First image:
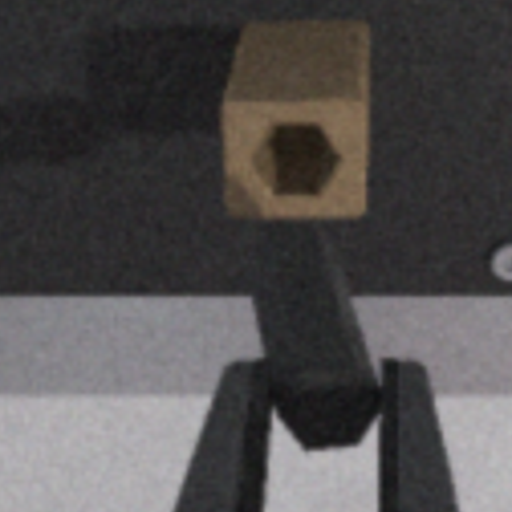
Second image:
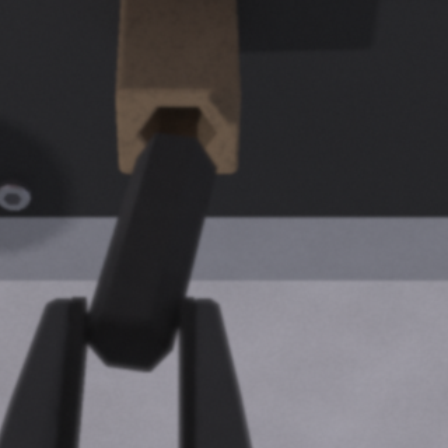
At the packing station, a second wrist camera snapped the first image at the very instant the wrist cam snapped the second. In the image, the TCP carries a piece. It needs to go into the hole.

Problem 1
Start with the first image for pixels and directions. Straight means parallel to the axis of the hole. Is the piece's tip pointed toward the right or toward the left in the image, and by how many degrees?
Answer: Toward the left, 10°
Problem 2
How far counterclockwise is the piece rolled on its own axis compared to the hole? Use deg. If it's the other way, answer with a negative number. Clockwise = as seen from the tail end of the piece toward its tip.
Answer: 0
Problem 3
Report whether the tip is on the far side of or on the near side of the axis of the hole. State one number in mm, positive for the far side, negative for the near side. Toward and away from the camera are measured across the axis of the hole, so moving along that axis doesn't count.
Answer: +5.3
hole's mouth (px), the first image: (294, 161)
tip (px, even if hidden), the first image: (290, 255)
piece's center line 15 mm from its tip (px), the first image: (311, 334)
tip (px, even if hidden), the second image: (177, 159)
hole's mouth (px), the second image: (178, 134)
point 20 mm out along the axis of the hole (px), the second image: (177, 254)
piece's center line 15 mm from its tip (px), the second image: (151, 254)
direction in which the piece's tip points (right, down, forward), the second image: [0.18, -0.73, 0.66]
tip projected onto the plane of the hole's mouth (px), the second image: (177, 99)
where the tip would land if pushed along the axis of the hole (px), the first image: (296, 207)
